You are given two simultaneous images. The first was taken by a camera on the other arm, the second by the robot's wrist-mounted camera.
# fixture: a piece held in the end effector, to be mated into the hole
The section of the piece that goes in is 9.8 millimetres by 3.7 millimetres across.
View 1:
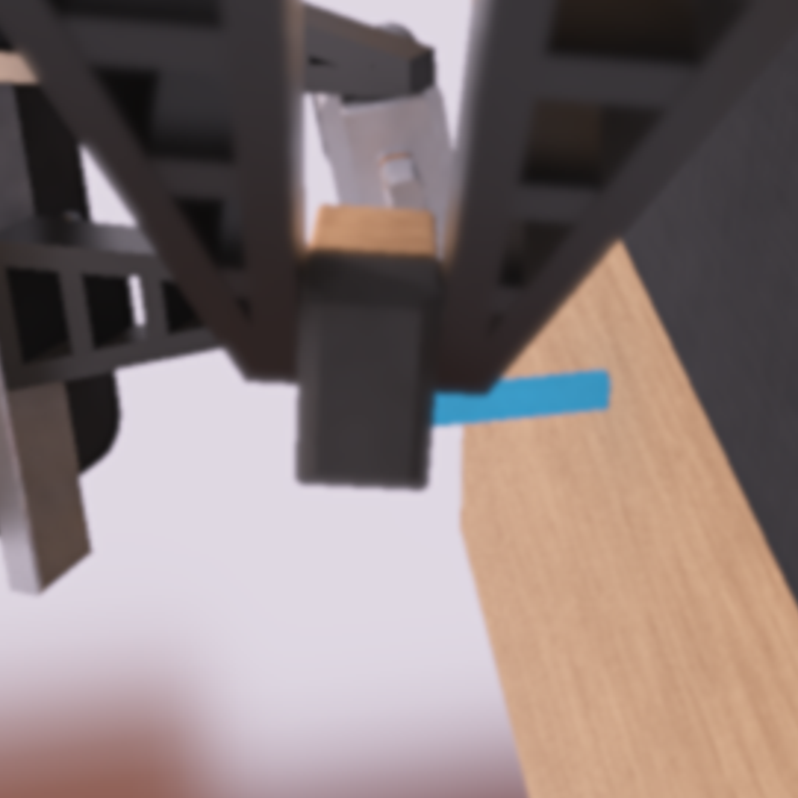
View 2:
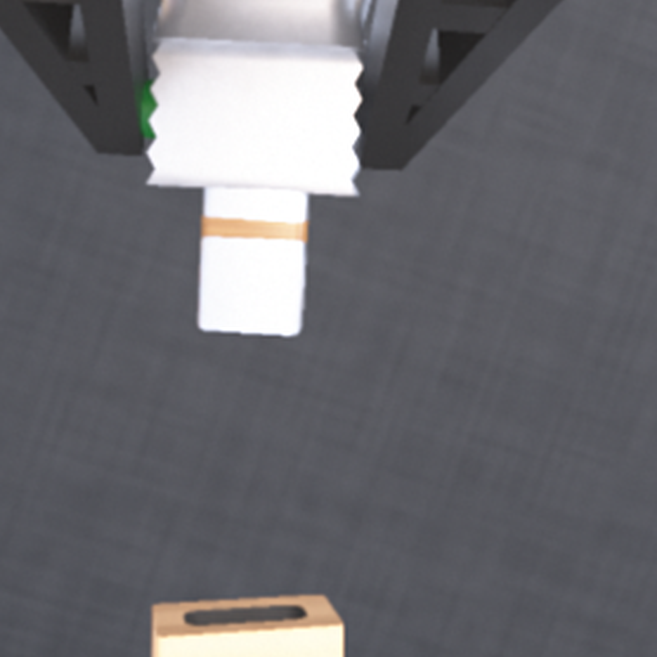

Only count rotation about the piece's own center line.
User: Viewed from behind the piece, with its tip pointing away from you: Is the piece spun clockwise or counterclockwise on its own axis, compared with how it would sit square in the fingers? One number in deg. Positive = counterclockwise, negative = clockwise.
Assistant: -8
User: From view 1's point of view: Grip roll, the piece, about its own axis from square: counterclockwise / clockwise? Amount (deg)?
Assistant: Counterclockwise, 8°
